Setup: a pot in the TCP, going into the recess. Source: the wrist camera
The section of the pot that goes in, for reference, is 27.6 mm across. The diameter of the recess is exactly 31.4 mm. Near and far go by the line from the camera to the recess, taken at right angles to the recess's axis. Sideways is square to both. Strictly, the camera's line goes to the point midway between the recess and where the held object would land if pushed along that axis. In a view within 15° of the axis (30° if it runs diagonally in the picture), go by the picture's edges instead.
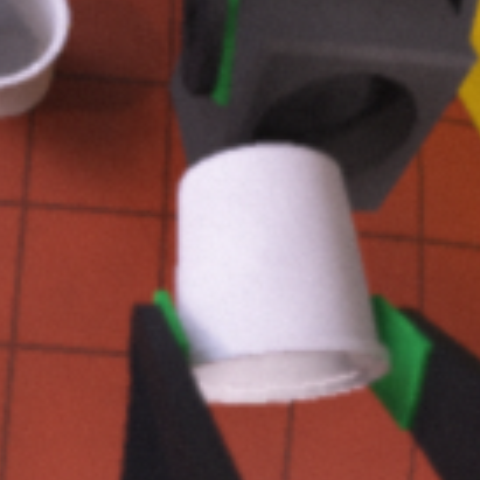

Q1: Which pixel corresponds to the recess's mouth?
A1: [335, 132]
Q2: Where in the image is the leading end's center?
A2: [260, 185]
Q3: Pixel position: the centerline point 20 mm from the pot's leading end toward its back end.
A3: [271, 298]
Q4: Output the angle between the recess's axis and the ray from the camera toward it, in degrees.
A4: 55
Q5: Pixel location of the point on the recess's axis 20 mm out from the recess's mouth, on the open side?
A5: [366, 227]
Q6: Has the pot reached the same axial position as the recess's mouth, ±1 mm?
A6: No
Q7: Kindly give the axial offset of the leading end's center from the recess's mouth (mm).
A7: 9
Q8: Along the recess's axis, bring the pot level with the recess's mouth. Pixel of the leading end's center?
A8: [249, 142]
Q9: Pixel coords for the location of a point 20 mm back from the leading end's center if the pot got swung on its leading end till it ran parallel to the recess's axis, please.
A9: [286, 290]
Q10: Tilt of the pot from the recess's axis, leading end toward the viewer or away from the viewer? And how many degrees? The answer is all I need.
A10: 7 degrees toward
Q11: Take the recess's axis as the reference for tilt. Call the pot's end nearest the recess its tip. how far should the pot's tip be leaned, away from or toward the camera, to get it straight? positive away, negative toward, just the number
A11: +7°
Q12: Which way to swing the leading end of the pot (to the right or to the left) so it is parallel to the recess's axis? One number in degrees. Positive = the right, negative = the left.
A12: -8
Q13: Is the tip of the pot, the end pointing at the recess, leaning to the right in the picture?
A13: Yes
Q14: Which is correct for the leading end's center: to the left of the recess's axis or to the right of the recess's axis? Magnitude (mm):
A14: 15 mm left
